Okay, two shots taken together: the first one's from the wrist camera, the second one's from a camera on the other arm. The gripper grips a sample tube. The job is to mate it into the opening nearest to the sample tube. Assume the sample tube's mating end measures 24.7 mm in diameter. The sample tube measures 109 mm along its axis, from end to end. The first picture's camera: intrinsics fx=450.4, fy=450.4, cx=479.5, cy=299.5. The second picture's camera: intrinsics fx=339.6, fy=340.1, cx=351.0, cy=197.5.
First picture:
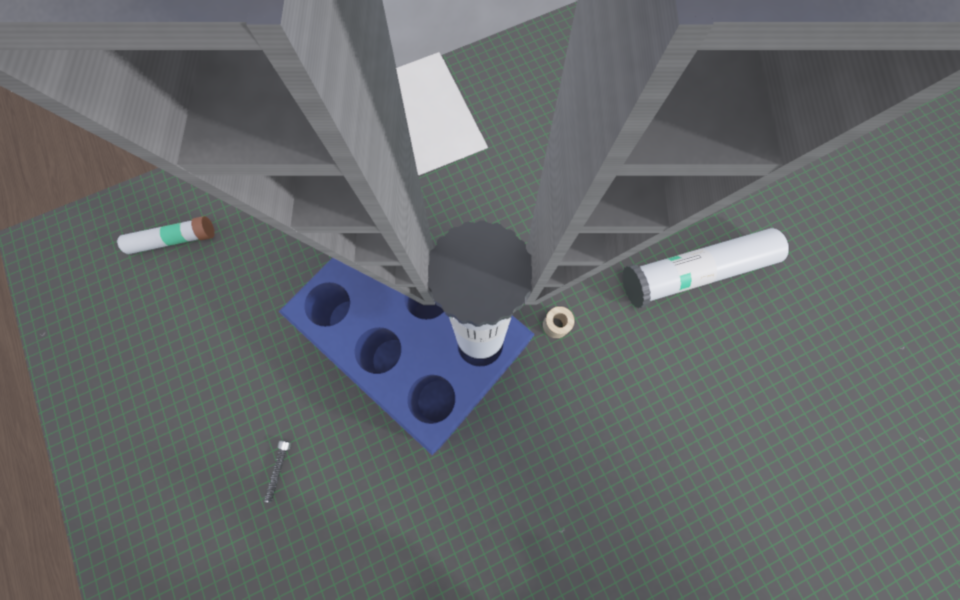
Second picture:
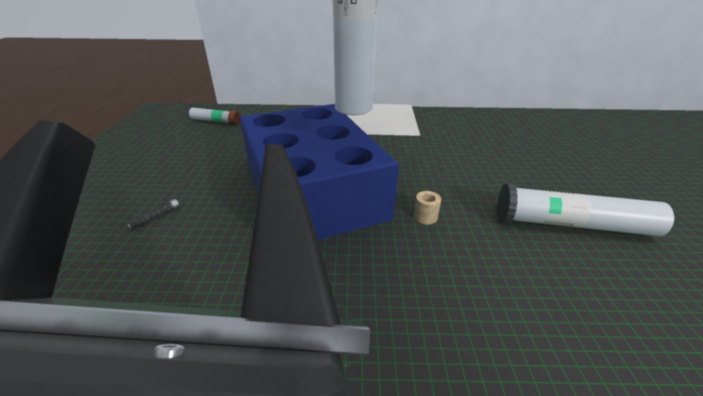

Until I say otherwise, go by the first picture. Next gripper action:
It's lined up and straight, so slide it straight in.
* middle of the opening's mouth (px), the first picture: [480, 343]
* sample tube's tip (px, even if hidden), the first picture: [480, 334]
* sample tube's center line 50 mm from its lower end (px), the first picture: [480, 314]
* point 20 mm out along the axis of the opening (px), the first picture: [480, 337]
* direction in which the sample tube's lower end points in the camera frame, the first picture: [0.00, 0.24, 0.97]
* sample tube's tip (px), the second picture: [353, 108]
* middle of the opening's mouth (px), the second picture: [353, 155]
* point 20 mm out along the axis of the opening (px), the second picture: [353, 129]
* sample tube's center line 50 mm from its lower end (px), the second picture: [354, 24]
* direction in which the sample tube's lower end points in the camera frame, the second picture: [-0.01, 0.82, 0.58]
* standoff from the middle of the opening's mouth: 34.7 mm
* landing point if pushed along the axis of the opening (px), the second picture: [353, 155]
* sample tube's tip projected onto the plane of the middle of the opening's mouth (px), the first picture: [480, 344]
